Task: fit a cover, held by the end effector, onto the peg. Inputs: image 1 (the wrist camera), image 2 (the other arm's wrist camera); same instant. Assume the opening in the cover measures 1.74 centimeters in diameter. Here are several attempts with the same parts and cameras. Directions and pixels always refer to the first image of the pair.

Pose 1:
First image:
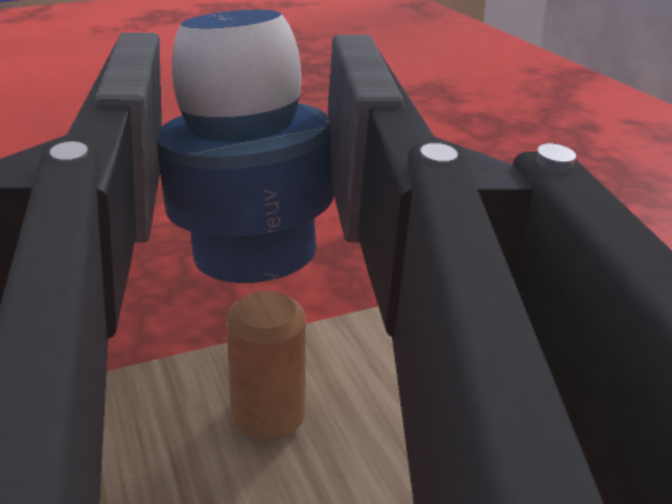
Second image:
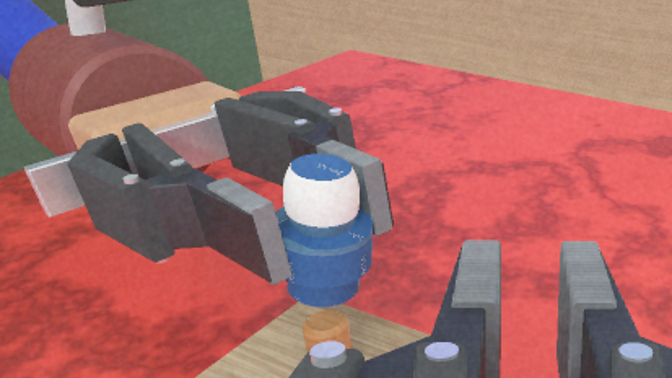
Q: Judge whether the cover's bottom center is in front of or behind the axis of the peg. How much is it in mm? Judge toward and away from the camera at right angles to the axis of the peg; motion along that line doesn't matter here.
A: 0 mm
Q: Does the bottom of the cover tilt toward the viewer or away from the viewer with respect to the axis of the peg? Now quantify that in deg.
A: 6° toward
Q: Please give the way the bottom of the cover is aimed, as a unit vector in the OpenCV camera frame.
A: [0.10, 0.97, 0.24]

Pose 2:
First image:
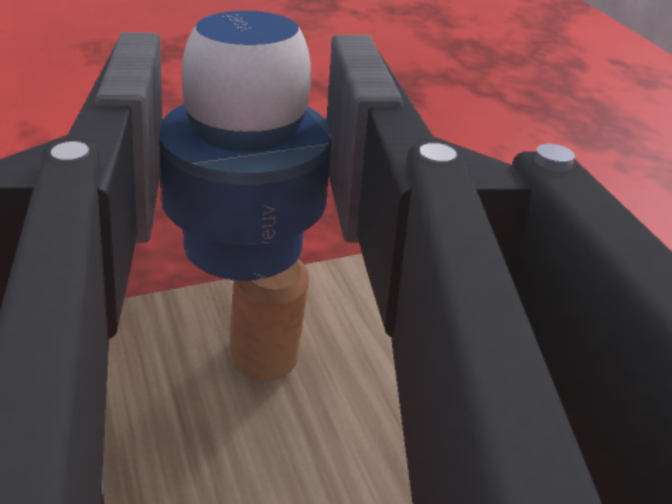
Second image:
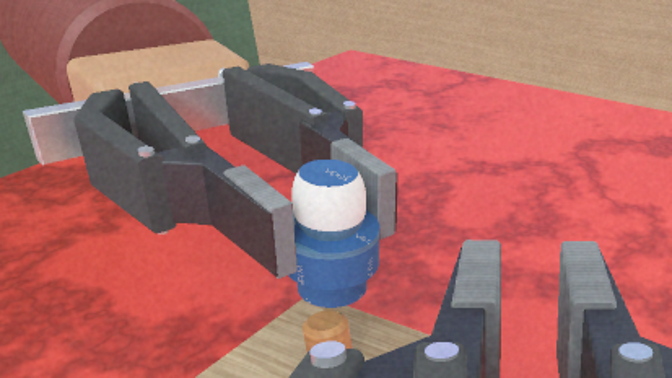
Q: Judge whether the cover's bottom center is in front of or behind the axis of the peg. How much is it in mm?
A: 4 mm in front
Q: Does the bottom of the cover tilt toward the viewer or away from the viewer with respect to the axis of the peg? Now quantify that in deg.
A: 6° toward
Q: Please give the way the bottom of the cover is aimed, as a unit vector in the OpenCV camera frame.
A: [-0.02, 0.92, 0.39]
